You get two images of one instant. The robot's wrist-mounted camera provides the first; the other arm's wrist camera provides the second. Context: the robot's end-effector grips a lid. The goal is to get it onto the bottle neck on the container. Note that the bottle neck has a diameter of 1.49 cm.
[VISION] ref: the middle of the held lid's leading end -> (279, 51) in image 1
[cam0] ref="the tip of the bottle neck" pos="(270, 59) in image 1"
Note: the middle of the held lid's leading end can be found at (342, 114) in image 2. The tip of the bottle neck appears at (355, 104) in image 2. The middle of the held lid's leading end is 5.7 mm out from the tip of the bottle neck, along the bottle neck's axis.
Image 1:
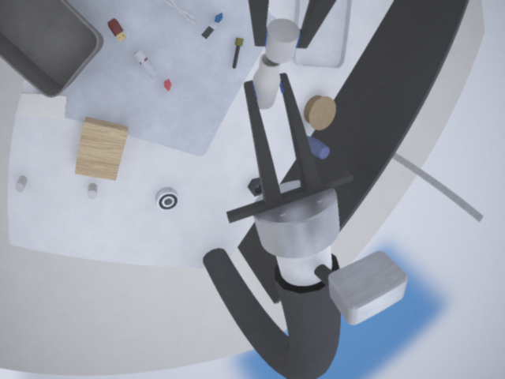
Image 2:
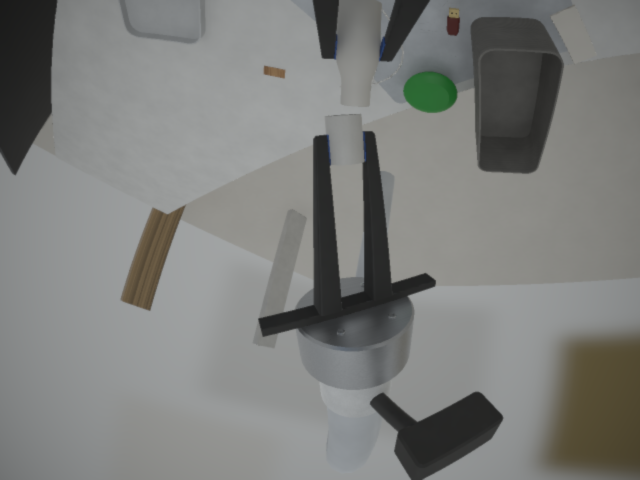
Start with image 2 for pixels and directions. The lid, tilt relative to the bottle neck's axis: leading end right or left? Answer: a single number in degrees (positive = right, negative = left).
-7
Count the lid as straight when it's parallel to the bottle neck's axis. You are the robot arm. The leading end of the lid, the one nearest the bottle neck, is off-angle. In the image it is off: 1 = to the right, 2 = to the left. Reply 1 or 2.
2
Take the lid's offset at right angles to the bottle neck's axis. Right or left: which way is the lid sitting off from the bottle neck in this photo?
left
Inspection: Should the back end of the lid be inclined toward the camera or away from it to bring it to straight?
The back end should be inclined 8° away from the camera.
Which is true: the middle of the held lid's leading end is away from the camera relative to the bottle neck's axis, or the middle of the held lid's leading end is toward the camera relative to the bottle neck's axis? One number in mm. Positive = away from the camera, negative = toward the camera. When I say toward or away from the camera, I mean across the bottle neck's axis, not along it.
+0.7
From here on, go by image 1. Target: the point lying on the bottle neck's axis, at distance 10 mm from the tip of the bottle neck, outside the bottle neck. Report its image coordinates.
(272, 50)
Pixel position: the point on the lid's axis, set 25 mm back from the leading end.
(283, 30)
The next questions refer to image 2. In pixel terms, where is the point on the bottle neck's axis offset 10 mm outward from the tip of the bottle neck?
(353, 123)
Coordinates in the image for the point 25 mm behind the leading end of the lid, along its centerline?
(346, 161)
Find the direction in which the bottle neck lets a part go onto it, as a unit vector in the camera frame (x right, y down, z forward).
[0.03, -0.85, -0.53]
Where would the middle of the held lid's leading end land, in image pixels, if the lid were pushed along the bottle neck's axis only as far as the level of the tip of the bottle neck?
(343, 104)
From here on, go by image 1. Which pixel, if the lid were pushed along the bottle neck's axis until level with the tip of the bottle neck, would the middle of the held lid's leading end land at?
(277, 57)
